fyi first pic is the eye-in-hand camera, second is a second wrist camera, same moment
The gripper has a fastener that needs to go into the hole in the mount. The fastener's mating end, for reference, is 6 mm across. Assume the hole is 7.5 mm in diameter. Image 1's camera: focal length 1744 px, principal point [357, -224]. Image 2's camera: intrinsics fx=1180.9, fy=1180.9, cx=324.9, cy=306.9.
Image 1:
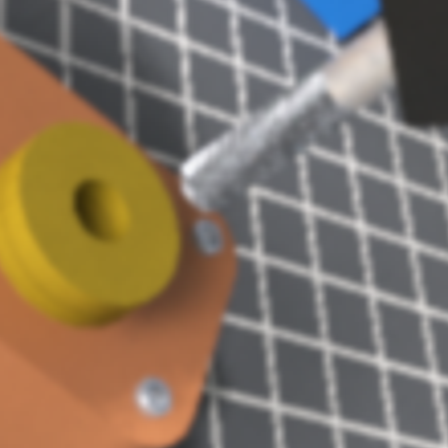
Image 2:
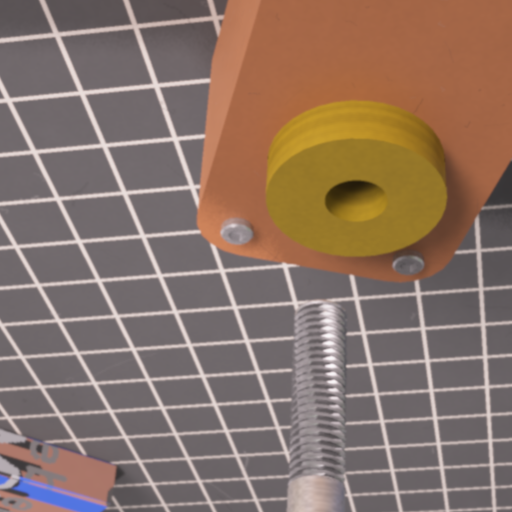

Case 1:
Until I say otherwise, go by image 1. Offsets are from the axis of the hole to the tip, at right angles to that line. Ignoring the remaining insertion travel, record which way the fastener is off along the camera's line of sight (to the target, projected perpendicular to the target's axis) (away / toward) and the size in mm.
Toward, 2 mm
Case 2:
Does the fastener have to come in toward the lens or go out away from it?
out
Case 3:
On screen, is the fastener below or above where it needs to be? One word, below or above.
below
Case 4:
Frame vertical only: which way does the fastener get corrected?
Toward the top
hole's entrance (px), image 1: [101, 210]
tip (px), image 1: [202, 186]
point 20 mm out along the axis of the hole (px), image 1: [220, 121]
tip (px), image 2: [320, 313]
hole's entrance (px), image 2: [356, 201]
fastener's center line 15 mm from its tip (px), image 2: [317, 430]
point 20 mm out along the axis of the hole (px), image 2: [356, 342]
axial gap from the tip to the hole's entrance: 0.015 m
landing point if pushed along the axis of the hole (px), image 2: [322, 213]
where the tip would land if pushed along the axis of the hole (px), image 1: [115, 250]
